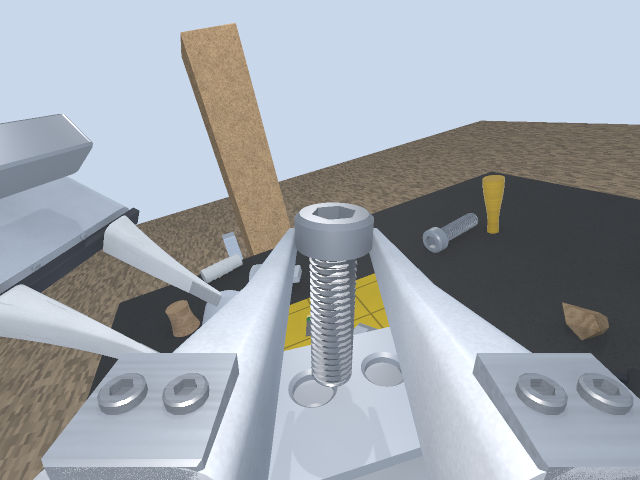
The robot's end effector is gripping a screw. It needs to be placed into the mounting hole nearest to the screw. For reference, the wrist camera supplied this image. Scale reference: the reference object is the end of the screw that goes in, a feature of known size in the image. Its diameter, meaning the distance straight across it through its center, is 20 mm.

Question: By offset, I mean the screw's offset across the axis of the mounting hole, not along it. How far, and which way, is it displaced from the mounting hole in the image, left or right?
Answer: 9.6 mm right

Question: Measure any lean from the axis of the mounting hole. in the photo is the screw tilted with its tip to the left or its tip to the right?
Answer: left

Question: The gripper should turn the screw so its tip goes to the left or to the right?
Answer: So the tip goes to the right.

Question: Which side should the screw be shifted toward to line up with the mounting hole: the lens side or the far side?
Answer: the far side
